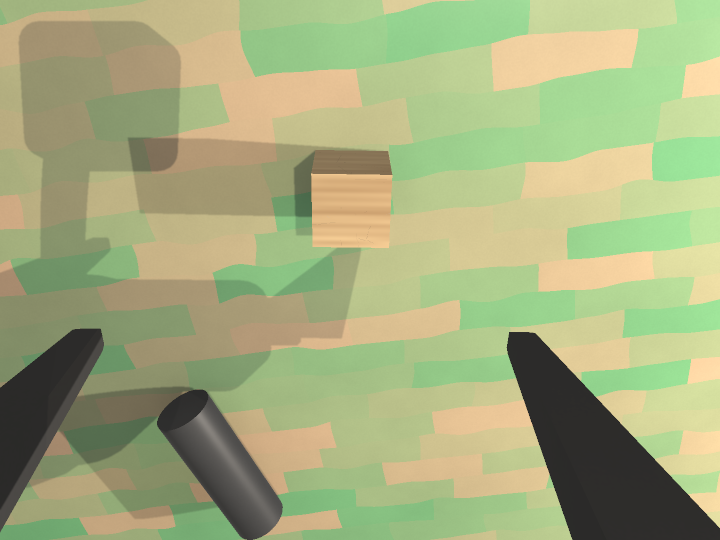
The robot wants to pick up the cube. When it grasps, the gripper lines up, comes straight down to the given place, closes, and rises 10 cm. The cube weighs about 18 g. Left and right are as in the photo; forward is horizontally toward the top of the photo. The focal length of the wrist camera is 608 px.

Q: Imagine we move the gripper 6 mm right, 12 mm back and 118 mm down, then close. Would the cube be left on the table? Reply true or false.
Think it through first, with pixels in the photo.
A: Open fingertips: (225, 200) and (455, 203)
Their height above the table: 17 mm
Way in: clear.
The fingers overlap it by 14 mm from their tips.
Width at the pads: 30 mm
Once gripped, the pads press on it head-on.
Weight: about 18 g
Center of mass: (351, 197), 1 mm horizontally from the middle of where it's gripped
The pads can hold that.
Answer: false
